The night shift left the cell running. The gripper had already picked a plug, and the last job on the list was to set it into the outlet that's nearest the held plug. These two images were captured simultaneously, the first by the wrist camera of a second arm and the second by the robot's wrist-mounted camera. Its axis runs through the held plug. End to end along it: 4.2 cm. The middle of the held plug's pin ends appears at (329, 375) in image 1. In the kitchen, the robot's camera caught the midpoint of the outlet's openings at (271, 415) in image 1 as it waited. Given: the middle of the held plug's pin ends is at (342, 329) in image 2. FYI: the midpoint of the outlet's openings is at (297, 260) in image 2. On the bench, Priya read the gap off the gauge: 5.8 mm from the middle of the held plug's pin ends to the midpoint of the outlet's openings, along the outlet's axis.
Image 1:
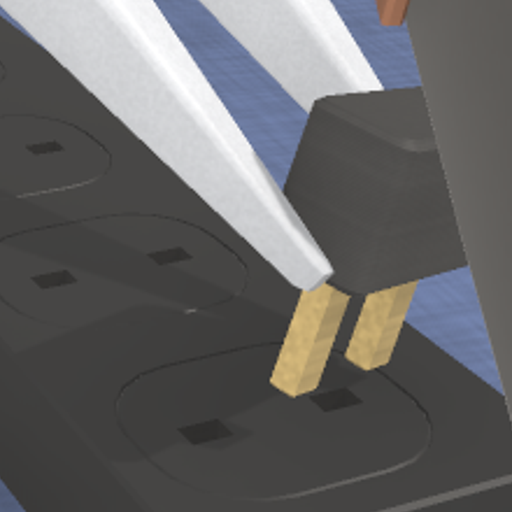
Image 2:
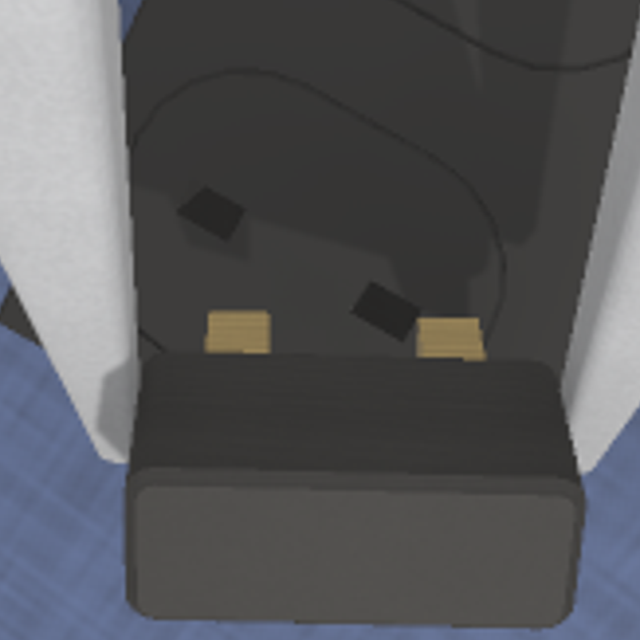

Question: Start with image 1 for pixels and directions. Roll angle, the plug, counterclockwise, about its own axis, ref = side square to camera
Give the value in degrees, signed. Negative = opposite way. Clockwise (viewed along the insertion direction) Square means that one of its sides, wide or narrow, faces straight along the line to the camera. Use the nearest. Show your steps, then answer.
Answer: Across its leading end, its midline runs from (318, 367) to (341, 382)
Square to the camera, that would run from (316, 369) to (343, 380)
So it's rolled about 22° clockwise
Answer: -22
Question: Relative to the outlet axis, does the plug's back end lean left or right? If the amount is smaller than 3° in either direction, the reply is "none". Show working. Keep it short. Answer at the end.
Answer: Leading end at (329, 375)
30 mm back along its center line: (399, 185)
If it were straight, that would be at (343, 183)
The difference has a component of 56.7 px right
At about 7.38 px/mm, that's 56.7 / 7.38 = 7.7 mm
Its back end leans asin(7.7 / 30) = 15° that way, so its leading end points left
Answer: right
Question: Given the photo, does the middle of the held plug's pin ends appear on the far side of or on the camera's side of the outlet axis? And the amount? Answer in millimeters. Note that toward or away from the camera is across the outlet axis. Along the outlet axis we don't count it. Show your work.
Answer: Image 1: leading end at (329, 375), outlet at (271, 415)
Image 2: leading end at (342, 329), outlet at (297, 260)
Let g be the gap along the axis, d the offset away from image 1's camera, and s the offset to the right in image 1
s ≈ 7.7 mm
In image 1 it looks 6.6 mm out along the axis: 0.85 g + 0.53 d - 0.01 s = 6.6
In image 2 it looks 2.5 mm out along the axis: 0.37 g - 0.85 d + 0.39 s = 2.5
Solving: g = 5.9 mm, d = 3.2 mm
Answer: far side, 3.2 mm
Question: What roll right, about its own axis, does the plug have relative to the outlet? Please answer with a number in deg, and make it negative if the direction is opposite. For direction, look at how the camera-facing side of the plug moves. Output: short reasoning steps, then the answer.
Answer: Across its leading end, its midline runs from (318, 367) to (341, 382)
Matched to the outlet, that would run from (321, 367) to (338, 382)
So it's rolled about 24° right
Answer: 24
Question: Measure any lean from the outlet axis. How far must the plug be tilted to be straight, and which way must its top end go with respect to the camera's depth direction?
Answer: 8 degrees, top end toward the camera
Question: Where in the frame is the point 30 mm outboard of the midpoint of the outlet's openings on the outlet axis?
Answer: (283, 225)
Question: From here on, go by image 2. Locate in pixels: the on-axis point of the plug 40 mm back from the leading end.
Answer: (352, 547)
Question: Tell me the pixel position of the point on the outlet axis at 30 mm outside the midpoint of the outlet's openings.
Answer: (222, 349)
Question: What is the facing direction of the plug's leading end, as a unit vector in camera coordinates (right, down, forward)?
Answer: [0.00, -0.48, 0.88]
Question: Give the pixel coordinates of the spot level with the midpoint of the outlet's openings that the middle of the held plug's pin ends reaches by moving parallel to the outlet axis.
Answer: (354, 312)
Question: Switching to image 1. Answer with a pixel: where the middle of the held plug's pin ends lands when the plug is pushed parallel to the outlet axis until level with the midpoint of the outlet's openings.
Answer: (327, 410)
